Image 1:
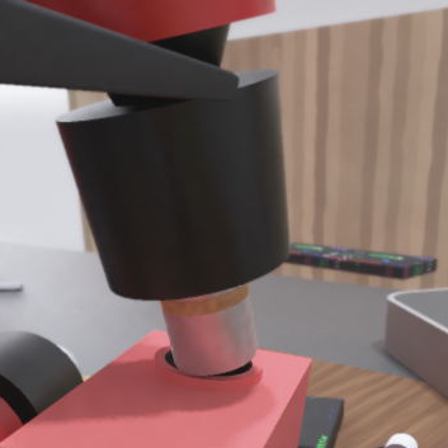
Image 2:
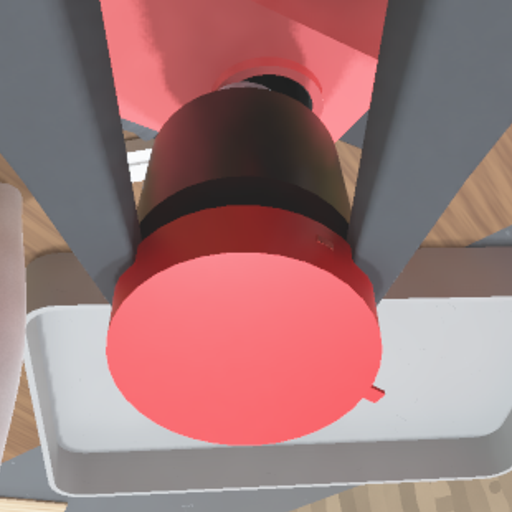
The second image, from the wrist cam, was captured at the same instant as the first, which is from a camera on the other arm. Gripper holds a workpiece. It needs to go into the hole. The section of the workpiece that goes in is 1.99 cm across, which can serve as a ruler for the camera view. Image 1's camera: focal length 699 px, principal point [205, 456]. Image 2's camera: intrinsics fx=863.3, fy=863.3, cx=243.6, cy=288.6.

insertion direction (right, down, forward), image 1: [-0.09, 0.88, 0.46]
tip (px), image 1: [216, 356]
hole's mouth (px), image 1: [208, 360]
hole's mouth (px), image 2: [266, 108]
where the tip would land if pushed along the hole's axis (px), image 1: [215, 367]
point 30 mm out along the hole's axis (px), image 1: [220, 232]
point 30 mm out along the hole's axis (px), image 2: [271, 211]
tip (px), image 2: [244, 118]
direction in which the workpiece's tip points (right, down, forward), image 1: [0.18, 0.83, 0.53]
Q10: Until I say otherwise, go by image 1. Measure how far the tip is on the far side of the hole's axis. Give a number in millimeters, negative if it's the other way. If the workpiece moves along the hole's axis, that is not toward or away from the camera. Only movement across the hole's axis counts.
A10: -5.0
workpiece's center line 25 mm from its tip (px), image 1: [196, 251]
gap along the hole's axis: 2.8 mm
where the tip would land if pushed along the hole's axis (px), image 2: [243, 109]
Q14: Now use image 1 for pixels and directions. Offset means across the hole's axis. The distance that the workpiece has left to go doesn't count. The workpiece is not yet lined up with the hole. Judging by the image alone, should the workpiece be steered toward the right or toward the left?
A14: Toward the left
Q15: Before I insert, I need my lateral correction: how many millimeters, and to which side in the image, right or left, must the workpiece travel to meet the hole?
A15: 1.7 mm, left
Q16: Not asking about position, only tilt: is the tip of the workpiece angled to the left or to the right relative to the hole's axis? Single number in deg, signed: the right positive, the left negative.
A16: +15
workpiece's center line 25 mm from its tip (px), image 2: [244, 180]
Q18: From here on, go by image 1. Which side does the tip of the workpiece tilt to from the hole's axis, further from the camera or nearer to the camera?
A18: further
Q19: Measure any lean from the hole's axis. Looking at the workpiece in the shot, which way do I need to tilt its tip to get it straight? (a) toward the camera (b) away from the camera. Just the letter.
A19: a
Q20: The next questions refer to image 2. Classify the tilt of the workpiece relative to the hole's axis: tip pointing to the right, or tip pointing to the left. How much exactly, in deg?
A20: 1 deg right
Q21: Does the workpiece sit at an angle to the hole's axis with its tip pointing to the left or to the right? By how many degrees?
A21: 1 deg right
